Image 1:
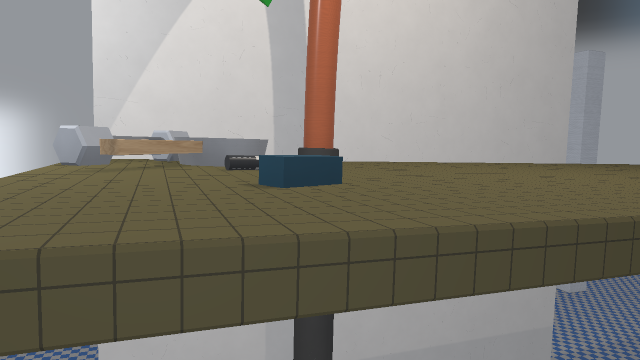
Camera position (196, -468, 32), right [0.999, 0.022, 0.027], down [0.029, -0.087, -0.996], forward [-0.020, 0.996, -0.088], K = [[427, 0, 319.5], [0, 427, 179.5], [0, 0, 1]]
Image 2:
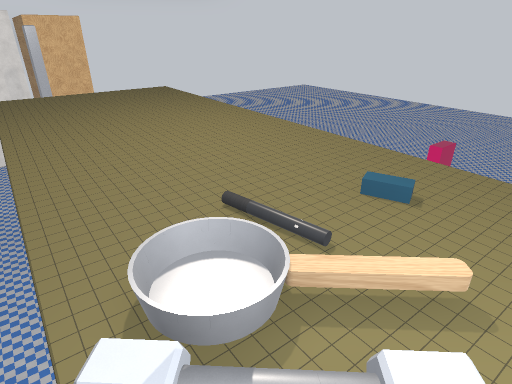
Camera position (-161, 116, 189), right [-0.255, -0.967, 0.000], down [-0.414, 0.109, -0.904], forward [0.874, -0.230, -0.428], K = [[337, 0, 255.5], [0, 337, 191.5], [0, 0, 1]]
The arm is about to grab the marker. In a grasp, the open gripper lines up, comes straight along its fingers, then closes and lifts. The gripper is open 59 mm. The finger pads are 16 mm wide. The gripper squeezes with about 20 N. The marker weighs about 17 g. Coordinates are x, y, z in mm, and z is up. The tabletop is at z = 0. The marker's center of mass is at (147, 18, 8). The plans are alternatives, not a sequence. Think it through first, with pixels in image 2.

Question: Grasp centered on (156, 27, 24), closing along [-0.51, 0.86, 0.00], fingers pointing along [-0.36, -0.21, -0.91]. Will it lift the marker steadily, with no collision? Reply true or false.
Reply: Open fingertips: (241, 208) and (278, 191)
Their height above the table: 24 mm
Way in: clear.
Between the pads: nothing. They close 5 mm short of it.
Answer: false

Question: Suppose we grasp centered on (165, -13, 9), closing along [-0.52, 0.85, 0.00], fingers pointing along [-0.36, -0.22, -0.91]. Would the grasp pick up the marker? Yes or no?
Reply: Open fingertips: (275, 212) and (307, 195)
Their height above the table: 9 mm
Way in: a finger hits the marker at (266, 206).
Answer: No

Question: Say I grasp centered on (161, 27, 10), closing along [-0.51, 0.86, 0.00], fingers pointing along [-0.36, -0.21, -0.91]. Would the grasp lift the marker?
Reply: Open fingertips: (241, 218) and (277, 200)
Their height above the table: 10 mm
Way in: clear.
The fingers overlap it by 11 mm from their tips.
Width at the pads: 15 mm
Once gripped, the pads press on it about 5° from head-on.
Weight: about 17 g
Center of mass: (271, 215)
The pads can hold that.
Answer: Yes.

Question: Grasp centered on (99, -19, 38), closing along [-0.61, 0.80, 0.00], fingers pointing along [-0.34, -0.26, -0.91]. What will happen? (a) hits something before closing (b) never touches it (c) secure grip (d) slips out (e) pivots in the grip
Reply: Open fingertips: (307, 218) and (337, 196)
Their height above the table: 38 mm
Way in: clear.
Between the pads: nothing. They close 21 mm short of it.
Answer: b
